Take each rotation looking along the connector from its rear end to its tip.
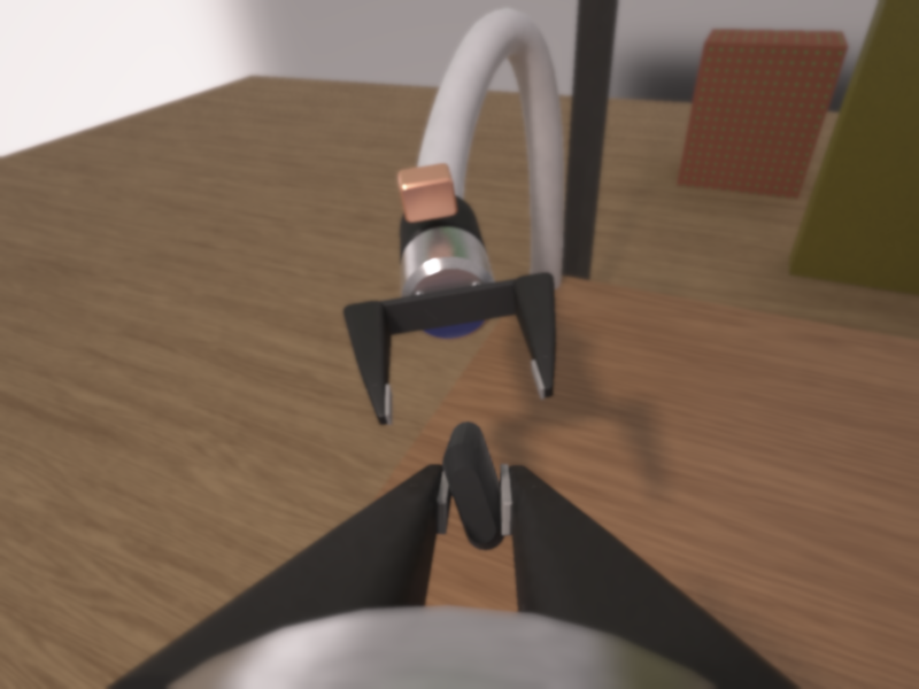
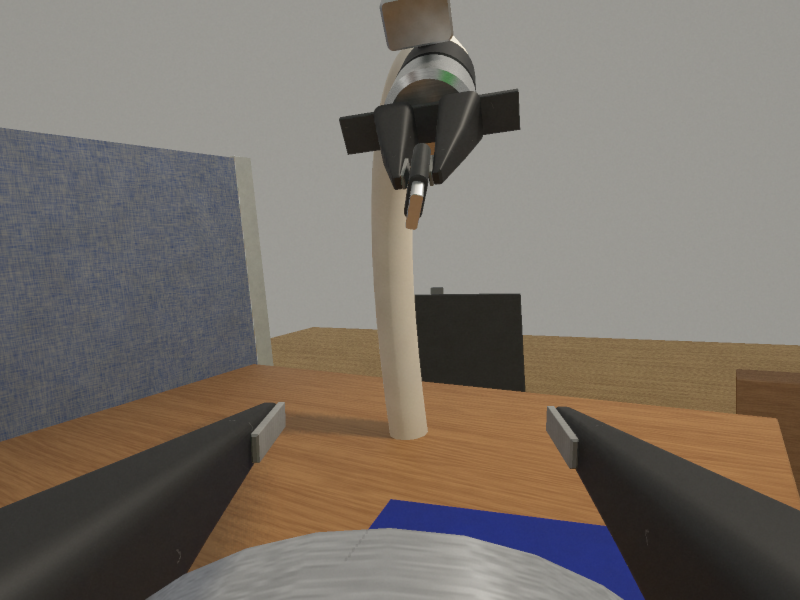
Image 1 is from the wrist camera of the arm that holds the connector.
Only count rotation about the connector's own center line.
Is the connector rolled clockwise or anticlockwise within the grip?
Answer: anticlockwise

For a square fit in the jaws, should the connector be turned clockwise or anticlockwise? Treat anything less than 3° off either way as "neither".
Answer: clockwise
